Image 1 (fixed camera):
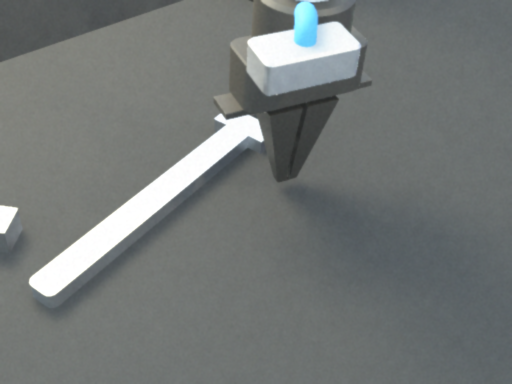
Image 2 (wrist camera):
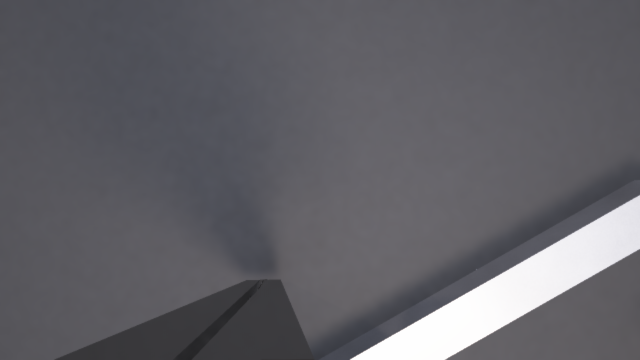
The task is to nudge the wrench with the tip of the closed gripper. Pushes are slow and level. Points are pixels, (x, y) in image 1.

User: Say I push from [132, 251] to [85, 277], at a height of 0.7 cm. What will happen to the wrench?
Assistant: It slides along with almost no turn.
